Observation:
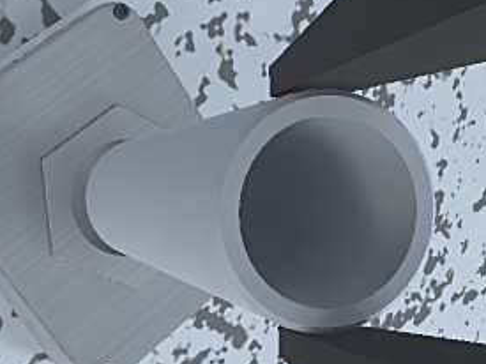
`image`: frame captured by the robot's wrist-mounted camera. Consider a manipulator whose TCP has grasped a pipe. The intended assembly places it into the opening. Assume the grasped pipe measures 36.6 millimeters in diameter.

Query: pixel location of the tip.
[145, 198]

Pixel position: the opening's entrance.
[127, 198]

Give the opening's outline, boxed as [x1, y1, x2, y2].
[70, 139, 180, 255]

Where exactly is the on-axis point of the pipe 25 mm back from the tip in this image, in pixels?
[163, 199]

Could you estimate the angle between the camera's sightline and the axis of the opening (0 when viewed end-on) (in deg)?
21

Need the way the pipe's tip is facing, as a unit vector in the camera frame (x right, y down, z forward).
[-0.29, -0.07, 0.96]

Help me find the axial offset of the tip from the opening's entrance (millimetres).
18.1

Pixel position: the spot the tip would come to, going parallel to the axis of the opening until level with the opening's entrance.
[124, 196]

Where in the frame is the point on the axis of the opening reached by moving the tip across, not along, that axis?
[148, 200]

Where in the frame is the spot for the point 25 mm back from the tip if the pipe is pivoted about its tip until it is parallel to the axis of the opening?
[179, 202]

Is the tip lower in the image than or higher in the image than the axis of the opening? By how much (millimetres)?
0.5 mm higher

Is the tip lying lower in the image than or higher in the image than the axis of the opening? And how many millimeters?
0.5 mm higher

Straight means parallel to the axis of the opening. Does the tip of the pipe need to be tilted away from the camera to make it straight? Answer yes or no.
no

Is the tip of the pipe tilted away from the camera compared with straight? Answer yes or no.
yes
